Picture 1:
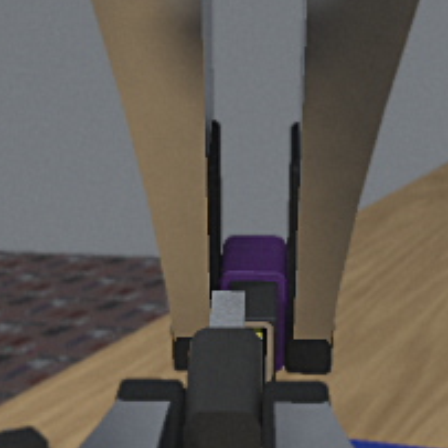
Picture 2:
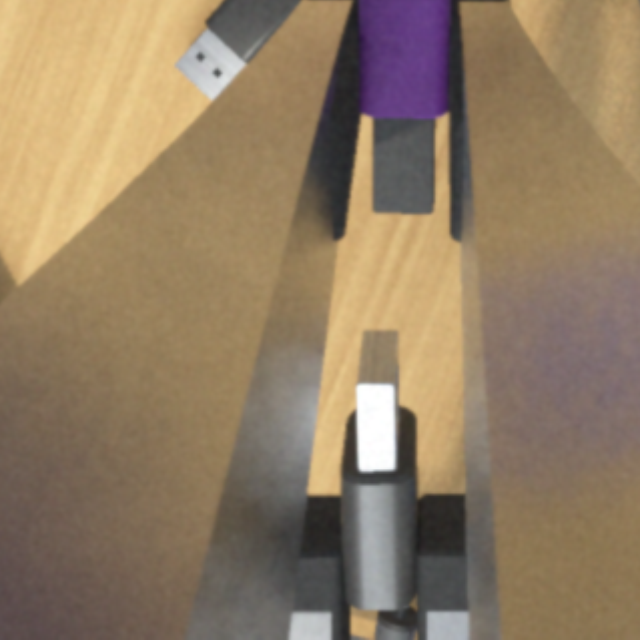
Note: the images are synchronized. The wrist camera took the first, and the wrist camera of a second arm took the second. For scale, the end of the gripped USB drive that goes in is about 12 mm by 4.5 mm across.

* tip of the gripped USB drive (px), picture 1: (228, 329)
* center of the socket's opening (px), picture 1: (250, 362)
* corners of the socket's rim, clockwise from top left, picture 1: (235, 326), (267, 327), (265, 398), (235, 397)
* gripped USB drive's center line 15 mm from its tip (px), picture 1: (225, 389)
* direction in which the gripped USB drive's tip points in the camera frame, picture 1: [-0.01, -0.58, 0.82]
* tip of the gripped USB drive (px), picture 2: (378, 355)
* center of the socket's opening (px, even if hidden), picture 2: (405, 192)
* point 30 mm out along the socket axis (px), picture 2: (403, 398)
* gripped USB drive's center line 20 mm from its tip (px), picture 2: (380, 493)
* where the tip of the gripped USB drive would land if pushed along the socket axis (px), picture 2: (378, 235)
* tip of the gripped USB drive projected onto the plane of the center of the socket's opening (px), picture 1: (232, 280)
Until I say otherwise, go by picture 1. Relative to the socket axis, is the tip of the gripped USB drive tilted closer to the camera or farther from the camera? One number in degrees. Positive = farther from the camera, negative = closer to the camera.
-3
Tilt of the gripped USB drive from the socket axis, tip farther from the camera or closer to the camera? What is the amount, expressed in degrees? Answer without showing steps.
3° closer
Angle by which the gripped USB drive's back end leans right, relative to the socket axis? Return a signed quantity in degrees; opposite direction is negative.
1
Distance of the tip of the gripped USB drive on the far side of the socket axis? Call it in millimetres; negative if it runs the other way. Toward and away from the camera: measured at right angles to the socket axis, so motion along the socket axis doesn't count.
-13.5
